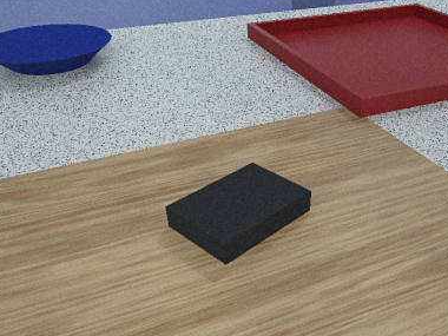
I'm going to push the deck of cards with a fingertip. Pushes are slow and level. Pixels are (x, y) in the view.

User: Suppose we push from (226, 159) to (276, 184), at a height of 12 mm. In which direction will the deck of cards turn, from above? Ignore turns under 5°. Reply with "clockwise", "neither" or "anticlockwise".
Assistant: clockwise
